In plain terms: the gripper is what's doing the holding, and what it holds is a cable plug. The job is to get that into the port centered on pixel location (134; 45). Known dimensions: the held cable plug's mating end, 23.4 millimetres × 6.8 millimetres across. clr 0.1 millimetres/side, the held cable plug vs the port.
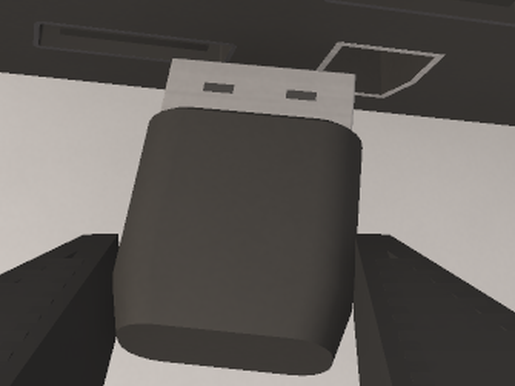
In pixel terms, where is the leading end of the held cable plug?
(264, 80)
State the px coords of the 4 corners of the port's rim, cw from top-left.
(39, 23), (232, 45), (221, 66), (38, 45)
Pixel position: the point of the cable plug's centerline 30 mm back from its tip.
(231, 302)
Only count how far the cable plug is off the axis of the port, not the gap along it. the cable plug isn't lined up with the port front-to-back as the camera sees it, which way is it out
back, away from the camera
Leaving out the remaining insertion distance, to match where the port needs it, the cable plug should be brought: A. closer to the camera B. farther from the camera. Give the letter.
A
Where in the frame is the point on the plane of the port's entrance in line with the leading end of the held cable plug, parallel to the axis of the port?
(264, 60)
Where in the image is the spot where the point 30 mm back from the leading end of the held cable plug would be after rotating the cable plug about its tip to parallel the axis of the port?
(257, 322)
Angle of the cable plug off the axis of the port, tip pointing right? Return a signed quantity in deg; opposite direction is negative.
7
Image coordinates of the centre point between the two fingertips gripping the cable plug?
(237, 275)
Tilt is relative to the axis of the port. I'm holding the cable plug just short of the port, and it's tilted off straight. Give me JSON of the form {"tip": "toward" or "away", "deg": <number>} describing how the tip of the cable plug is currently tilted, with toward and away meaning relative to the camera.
{"tip": "away", "deg": 14}
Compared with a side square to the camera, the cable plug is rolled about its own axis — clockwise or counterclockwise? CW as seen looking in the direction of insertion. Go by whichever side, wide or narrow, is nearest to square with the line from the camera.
Counterclockwise
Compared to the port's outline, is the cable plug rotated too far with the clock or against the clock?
against
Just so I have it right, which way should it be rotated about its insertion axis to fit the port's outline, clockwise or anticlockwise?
Clockwise
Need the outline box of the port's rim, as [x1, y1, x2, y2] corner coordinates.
[38, 23, 232, 66]
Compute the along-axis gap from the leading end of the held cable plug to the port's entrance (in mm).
2.9 mm
